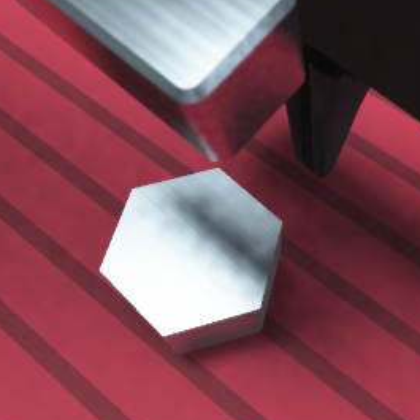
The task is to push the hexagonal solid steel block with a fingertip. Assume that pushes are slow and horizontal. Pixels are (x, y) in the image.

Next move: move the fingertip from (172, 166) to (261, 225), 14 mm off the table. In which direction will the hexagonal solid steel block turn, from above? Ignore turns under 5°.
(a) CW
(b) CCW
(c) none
a
